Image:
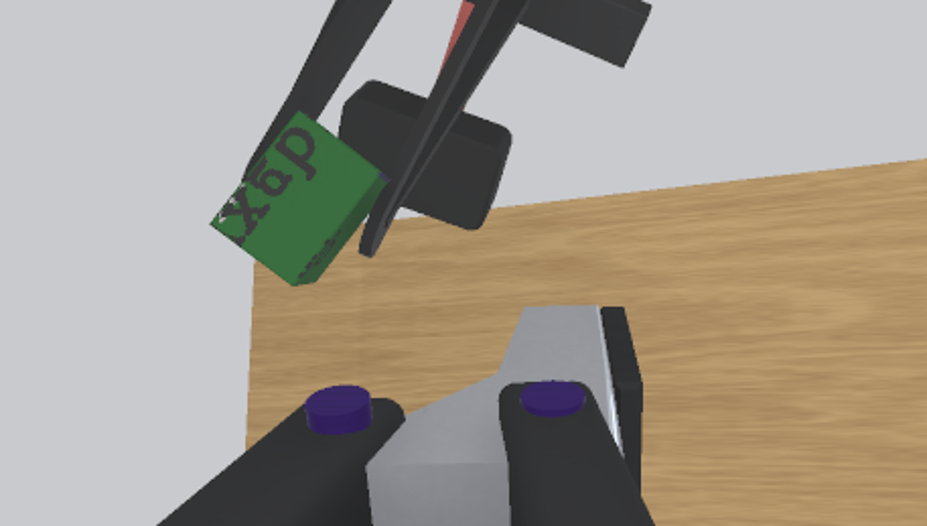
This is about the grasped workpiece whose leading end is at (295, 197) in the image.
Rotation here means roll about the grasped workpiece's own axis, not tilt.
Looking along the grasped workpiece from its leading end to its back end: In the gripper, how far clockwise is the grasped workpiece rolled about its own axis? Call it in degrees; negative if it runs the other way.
16
